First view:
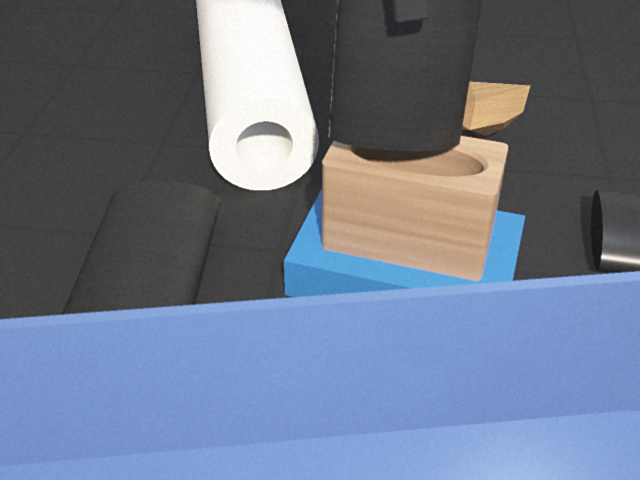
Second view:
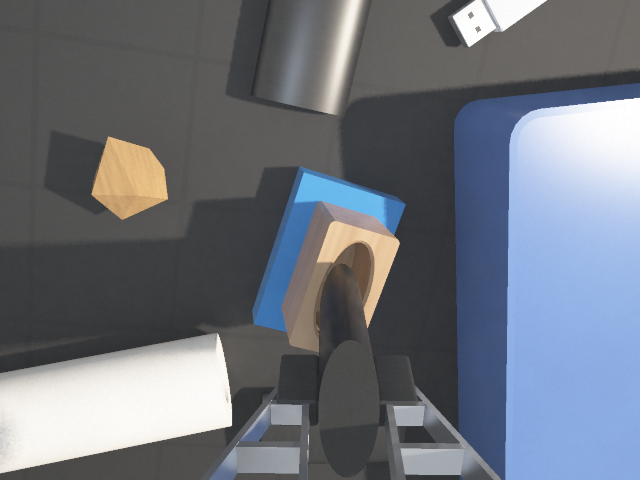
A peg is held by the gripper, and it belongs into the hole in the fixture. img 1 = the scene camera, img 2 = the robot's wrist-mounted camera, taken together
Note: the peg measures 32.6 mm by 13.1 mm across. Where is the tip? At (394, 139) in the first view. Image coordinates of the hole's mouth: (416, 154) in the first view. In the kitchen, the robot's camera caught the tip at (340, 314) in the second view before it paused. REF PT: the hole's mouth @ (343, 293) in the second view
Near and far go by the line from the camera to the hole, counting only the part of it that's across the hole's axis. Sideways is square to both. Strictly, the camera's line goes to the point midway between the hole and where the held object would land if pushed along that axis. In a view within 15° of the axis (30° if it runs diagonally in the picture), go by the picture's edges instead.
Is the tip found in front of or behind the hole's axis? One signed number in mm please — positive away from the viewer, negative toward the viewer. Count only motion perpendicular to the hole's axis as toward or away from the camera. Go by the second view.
+4.3
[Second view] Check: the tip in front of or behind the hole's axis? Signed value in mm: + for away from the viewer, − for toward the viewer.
+4.3
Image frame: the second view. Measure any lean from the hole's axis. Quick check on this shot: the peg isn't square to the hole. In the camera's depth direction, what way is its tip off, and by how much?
Away from the camera, 7°
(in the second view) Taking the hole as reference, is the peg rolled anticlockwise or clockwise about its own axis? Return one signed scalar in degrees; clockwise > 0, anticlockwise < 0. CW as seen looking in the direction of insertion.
-18
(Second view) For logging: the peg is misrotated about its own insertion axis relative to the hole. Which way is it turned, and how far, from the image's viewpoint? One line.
counterclockwise 18 degrees
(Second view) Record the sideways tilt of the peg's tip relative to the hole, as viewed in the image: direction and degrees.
Right, 7°
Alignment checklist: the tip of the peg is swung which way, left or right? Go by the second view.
right
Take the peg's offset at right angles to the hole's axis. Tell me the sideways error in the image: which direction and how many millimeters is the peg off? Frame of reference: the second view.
Left, 3.7 mm
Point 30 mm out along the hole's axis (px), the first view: (426, 42)
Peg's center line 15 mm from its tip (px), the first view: (400, 81)
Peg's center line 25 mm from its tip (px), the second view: (343, 347)
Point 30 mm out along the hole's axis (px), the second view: (365, 335)
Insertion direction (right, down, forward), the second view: [-0.16, -0.29, 0.94]
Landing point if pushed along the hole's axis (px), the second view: (338, 309)
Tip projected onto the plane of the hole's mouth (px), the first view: (393, 150)
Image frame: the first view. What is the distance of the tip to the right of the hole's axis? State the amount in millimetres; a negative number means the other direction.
-5.7
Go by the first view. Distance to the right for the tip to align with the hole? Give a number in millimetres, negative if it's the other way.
+5.7
